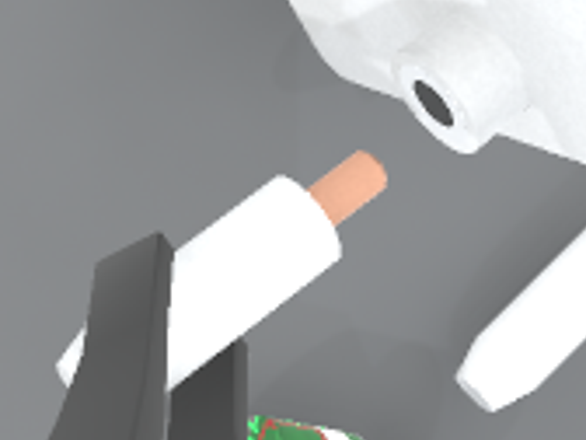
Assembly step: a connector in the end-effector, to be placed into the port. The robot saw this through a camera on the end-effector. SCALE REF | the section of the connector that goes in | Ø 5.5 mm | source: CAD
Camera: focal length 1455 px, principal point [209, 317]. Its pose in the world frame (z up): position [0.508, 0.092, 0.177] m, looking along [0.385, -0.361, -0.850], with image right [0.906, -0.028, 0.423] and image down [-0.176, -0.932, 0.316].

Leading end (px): [375, 166]
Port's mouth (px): [433, 103]
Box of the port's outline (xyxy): [413, 80, 453, 126]
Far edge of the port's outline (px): [425, 110]
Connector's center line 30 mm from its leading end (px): [180, 314]
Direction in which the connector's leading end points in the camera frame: [0.77, -0.59, 0.26]
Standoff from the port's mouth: 2 mm
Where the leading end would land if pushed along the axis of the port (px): [390, 153]

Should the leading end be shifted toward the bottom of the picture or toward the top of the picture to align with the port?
Up

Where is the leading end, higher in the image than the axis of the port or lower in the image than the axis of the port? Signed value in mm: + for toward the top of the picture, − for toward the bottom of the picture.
-1

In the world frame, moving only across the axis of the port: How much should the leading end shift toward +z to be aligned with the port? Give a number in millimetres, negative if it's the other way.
18

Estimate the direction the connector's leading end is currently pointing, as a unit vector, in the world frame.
[0.90, 0.43, -0.08]

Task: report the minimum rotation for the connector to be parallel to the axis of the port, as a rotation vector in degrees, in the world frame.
[2, -4, 6]

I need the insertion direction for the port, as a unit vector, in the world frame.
[0.85, 0.52, 0.00]

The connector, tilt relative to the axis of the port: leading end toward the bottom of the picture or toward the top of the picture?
Down

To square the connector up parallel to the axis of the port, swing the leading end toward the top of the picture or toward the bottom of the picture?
Up

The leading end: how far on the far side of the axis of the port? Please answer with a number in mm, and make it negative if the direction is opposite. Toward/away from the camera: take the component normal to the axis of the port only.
22

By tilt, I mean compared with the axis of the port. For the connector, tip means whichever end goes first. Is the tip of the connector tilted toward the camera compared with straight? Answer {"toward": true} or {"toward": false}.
{"toward": false}
